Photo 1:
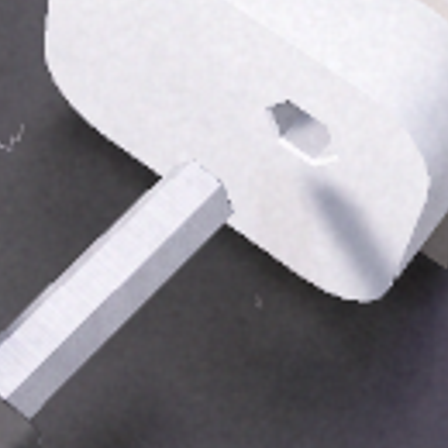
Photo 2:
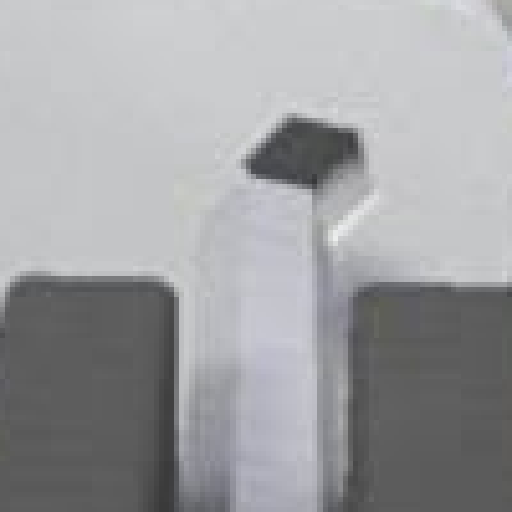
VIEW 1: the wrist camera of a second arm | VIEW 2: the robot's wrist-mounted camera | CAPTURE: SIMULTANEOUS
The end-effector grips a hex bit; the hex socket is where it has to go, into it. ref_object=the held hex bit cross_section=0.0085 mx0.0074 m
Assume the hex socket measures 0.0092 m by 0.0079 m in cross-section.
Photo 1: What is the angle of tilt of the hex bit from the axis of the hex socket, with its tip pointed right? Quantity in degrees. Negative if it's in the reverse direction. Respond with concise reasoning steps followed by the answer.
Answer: Tip at [207, 186]
30 mm back along its center line: [18, 371]
If it were straight, that would be at [37, 383]
The difference has a component of 22.3 px left
At about 9.92 px/mm, that's 22.3 / 9.92 = 2.2 mm
Its rear end leans asin(2.2 / 30) = 4° that way, so its tip points right
=> 4

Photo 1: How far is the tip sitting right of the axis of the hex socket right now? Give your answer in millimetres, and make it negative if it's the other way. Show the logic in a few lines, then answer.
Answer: Tip at [207, 186], hex socket at [301, 133]
Gap along the axis ≈ 12.5 mm
Pushed straight in, it lands at [270, 112]
Its miss has a component of 37.3 px left
Scale that way ≈ 9.01 px/mm
Offset = 37.3 / 9.01 = 4.1 mm
=> -4.1

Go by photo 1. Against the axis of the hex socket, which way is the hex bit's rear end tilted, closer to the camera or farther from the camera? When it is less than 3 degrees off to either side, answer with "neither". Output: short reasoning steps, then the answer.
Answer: Tip at [207, 186]
30 mm back along its center line: [18, 371]
If it were straight, that would be at [37, 383]
The difference has a component of 4.5 px farther from the camera
At about 3.5 px/mm, that's 4.5 / 3.5 = 1.3 mm
Its rear end leans asin(1.3 / 30) = 2° that way, so its tip points closer to the camera
=> neither

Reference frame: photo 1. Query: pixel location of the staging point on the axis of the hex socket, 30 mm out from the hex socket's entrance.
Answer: [142, 322]

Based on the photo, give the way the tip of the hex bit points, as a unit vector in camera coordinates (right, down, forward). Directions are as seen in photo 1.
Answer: [0.69, -0.54, 0.48]

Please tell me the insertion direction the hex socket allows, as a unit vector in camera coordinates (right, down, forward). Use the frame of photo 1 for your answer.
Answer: [0.63, -0.57, 0.53]

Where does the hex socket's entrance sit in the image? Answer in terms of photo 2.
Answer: [310, 181]

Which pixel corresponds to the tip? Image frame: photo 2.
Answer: [266, 233]

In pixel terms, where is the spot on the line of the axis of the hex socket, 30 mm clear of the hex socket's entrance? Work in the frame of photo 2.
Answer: [359, 361]

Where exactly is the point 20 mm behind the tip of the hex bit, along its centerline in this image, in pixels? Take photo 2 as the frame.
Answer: [263, 364]

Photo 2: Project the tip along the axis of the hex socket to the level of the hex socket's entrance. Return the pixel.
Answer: [251, 166]

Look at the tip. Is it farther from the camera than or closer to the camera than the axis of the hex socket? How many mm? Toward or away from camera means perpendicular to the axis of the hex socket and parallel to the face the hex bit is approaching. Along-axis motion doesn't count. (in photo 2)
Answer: 2.1 mm closer
